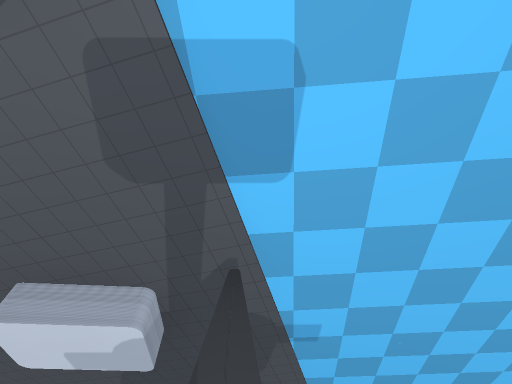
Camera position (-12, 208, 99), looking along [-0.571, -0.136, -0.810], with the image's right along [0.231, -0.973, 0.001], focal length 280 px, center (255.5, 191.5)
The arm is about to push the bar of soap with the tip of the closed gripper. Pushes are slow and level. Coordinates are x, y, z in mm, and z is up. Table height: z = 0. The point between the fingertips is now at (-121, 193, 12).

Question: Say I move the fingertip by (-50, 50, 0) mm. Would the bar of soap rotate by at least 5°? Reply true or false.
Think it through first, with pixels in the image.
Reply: The push goes from (234, 271) to (129, 314).
In the image, it goes mostly left.
The center of mass is at (86, 328).
The push's line passes through the center of mass.
Pushing left, through the center of mass, slides it with almost no turn.
Answer: false
